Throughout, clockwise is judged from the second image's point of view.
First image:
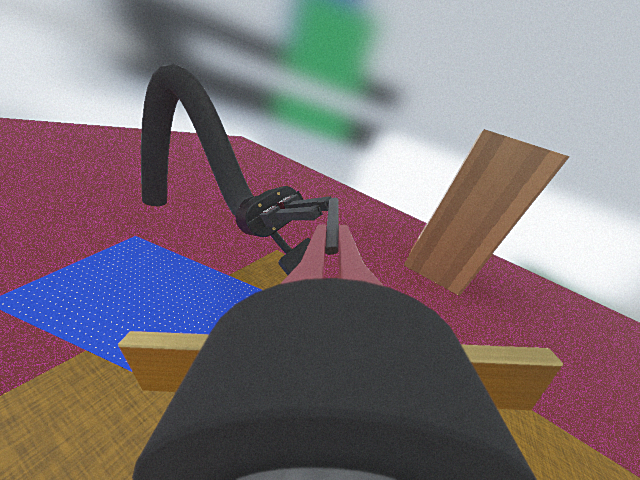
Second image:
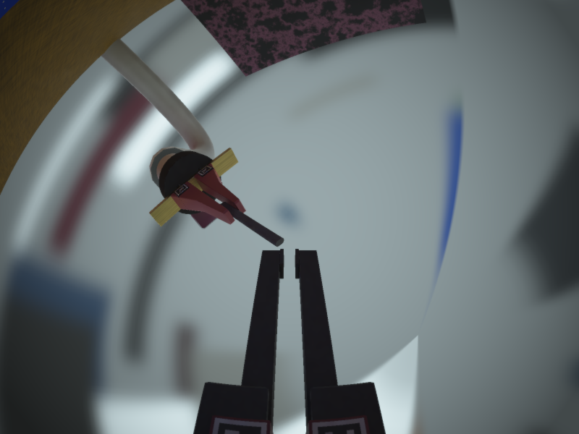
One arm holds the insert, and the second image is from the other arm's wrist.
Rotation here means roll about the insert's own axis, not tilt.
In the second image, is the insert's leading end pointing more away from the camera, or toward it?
Toward
